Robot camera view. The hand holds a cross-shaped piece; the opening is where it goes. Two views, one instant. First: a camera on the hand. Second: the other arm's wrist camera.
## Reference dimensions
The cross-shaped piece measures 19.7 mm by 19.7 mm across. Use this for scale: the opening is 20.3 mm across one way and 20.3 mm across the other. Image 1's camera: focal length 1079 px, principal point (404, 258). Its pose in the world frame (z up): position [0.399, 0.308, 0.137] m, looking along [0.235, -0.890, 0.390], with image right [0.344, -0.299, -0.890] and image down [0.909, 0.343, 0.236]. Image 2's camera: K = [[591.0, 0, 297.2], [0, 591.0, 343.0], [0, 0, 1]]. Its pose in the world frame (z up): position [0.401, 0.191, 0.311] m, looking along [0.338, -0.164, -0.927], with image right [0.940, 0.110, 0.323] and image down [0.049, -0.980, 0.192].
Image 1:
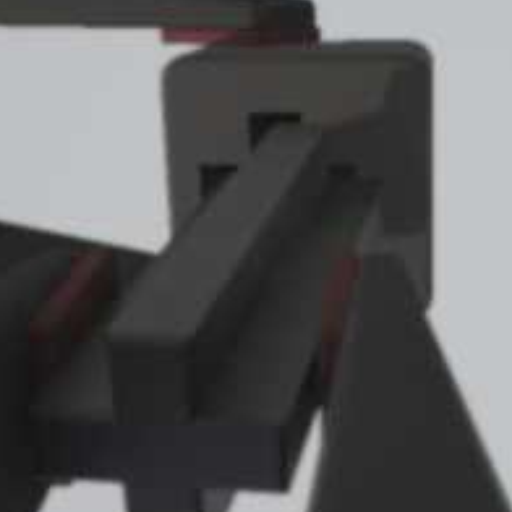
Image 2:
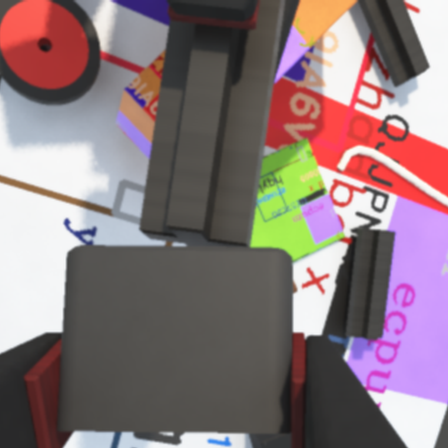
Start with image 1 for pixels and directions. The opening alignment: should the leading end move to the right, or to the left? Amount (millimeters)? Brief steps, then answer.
Leading end at (304, 199), opening at (277, 190)
Gap along the axis ≈ 5.7 mm
Pushed straight in, it lands at (310, 190)
Its miss has a component of 32.5 px to the right
Scale that way ≈ 7.65 px/mm
Offset = 32.5 / 7.65 = 4.2 mm
So: Left, 4.2 mm
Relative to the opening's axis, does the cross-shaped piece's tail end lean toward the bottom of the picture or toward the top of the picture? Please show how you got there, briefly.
Leading end at (304, 199)
50 mm back along its center line: (189, 397)
If it were straight, that would be at (231, 328)
The difference has a component of 72.0 px toward the bottom of the picture
At about 11.57 px/mm, that's 72.0 / 11.57 = 6.2 mm
Its tail end leans asin(6.2 / 50) = 7° that way, so its leading end points toward the top of the picture
So: Down
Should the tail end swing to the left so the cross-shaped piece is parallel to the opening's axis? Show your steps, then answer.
Leading end at (304, 199)
50 mm back along its center line: (189, 397)
If it were straight, that would be at (231, 328)
The difference has a component of 46.9 px to the left
At about 12.22 px/mm, that's 46.9 / 12.22 = 3.8 mm
Its tail end leans asin(3.8 / 50) = 4° that way, so its leading end points to the right
So: No
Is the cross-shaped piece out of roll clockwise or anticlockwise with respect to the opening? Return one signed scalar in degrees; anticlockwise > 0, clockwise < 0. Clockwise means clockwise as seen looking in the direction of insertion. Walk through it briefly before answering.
Across its leading end, its midline runs from (231, 196) to (379, 202)
Matched to the opening, that would run from (231, 197) to (379, 201)
So it's rolled about 1° clockwise
So: -1
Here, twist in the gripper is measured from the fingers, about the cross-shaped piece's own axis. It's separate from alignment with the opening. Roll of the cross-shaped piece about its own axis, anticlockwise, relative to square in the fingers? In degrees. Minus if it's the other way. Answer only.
0
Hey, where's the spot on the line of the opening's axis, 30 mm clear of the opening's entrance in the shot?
(236, 248)
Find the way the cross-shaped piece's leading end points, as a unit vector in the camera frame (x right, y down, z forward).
[0.10, -0.38, 0.92]
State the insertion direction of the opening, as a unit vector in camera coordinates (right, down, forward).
[0.03, -0.26, 0.97]
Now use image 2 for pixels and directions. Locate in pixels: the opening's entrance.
(190, 267)
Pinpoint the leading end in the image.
(195, 242)
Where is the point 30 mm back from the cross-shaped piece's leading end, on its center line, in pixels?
(218, 85)
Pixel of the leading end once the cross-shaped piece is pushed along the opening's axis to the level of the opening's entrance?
(194, 272)
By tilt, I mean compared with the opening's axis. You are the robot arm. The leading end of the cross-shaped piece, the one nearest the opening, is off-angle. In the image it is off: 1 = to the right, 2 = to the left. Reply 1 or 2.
2
